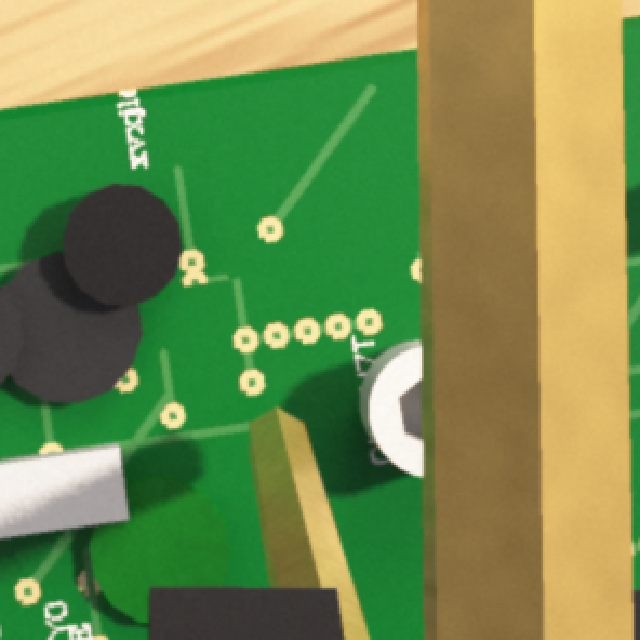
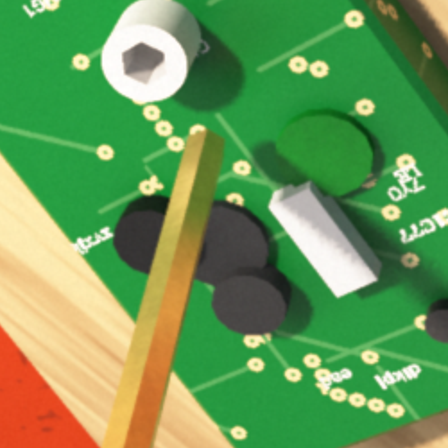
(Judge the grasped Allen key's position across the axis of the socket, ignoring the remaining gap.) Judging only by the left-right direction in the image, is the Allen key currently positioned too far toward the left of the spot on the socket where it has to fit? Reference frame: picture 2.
No
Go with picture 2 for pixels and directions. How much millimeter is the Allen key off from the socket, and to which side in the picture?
6.7 mm to the right
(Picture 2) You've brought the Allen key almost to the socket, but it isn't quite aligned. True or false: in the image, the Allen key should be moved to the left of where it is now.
True
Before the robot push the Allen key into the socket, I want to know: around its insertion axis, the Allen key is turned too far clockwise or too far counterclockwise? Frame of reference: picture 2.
Too far clockwise
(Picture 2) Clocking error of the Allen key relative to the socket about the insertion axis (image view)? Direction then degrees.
CW 8 deg
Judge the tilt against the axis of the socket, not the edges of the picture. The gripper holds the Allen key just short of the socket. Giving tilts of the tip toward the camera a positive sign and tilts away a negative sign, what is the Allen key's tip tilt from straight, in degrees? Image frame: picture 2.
-3°
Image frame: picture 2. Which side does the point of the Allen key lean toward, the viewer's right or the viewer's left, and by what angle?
The viewer's left, 4°
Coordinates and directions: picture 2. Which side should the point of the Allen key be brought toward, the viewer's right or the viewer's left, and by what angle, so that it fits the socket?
The viewer's right, 4°
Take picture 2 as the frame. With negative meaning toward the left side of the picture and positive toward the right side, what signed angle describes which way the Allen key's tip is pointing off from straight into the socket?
-4°
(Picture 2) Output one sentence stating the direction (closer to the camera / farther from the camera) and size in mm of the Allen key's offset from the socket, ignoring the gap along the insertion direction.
The Allen key is 4.1 mm farther from the camera.
